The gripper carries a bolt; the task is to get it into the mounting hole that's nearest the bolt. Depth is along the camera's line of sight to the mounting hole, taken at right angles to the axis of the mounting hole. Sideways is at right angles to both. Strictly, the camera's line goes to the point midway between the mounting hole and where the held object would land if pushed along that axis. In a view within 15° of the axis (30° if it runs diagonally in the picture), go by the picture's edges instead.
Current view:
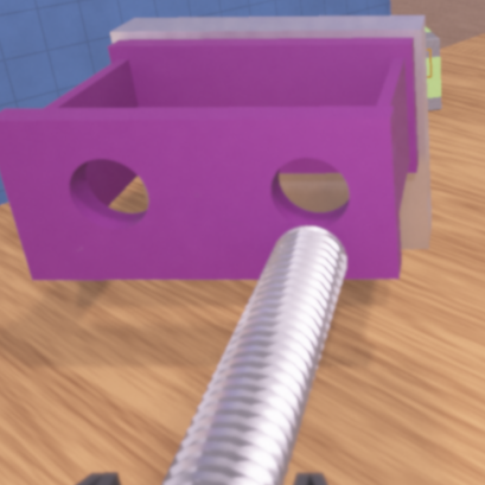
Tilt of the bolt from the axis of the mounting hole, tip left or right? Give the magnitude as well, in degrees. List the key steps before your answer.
Tip at (311,257)
50 mm back along its center line: (247,423)
If it were straight, that would be at (247,423)
The difference has a component of 0.0 px left
At about 6.57 px/mm, that's 0.0 / 6.57 = 0.0 mm
Its back end leans asin(0.0 / 50) = 0° that way
=> 0°
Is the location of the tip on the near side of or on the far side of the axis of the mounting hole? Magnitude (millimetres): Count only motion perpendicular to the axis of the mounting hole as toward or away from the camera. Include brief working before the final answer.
Tip at (311,257), mounting hole at (310,193)
Gap along the axis ≈ 1.8 mm
Pushed straight in, it lands at (312,252)
Its miss has a component of 54.1 px to the far side
Scale that way ≈ 4.1 px/mm
Offset = 54.1 / 4.1 = 13.2 mm
=> 13.2 mm to the far side
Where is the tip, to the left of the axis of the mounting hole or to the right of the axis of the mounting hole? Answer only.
Right
